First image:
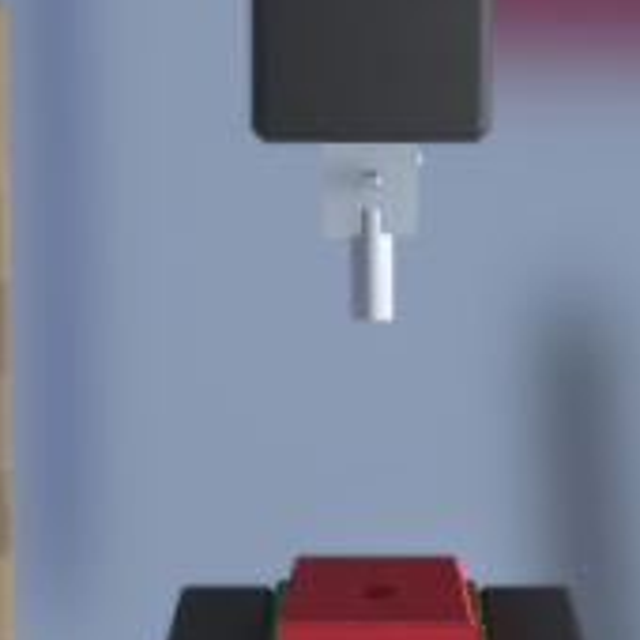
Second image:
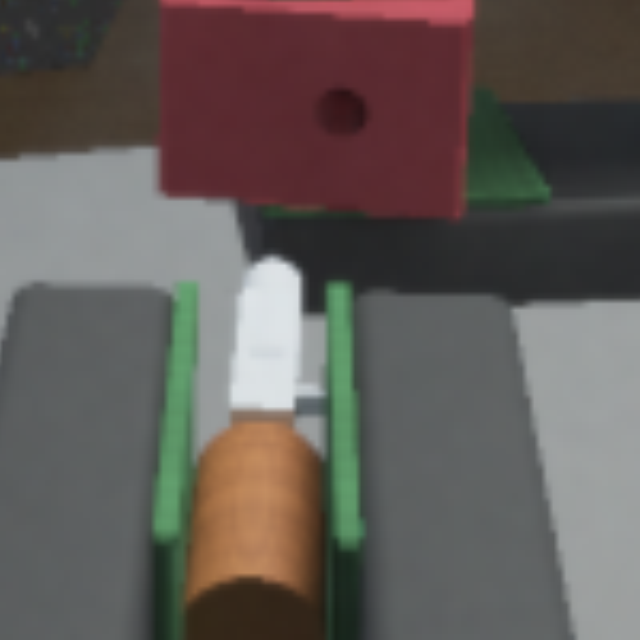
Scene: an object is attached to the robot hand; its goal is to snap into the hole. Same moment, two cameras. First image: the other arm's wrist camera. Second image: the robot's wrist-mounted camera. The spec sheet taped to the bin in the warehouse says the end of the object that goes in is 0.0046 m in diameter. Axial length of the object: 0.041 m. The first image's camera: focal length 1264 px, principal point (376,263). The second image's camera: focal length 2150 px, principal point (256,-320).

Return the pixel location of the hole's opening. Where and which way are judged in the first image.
(376,592)
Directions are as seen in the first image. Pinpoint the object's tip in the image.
(371,318)
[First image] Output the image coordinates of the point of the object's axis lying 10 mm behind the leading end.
(370,229)
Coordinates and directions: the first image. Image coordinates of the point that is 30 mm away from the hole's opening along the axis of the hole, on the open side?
(376,320)
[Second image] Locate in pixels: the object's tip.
(272,284)
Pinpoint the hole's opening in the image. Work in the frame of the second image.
(340,112)
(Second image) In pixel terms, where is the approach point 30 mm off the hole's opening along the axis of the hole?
(308,280)
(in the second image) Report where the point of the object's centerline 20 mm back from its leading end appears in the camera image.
(263,436)
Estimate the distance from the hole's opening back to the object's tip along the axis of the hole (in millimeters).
30
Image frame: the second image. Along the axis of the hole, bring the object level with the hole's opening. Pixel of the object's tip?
(310,116)
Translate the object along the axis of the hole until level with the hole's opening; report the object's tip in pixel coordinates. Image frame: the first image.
(371,585)
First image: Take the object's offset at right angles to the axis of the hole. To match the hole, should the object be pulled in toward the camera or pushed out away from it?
Pulled in
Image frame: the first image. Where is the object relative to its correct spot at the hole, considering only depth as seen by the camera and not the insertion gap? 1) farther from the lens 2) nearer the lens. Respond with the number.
1
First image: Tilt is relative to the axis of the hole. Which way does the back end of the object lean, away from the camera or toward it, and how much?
Toward the camera, 5 degrees.
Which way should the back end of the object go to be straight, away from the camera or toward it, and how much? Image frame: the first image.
Away from the camera, 5 degrees.
